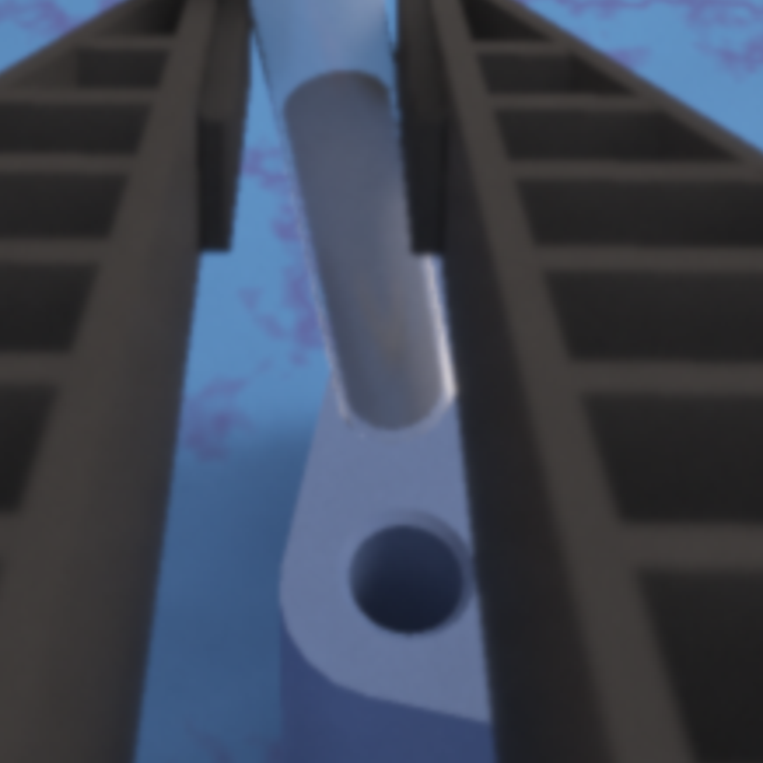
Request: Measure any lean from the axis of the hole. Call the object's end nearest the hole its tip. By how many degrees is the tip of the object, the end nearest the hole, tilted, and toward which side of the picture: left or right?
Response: 10.4° to the right

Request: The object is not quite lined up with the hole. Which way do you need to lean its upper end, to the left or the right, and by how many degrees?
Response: To the right, 10.4°

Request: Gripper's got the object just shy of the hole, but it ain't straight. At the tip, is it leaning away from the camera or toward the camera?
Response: Toward

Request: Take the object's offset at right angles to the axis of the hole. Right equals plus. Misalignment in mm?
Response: -2 mm

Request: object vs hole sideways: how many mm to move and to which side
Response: 2 mm, right
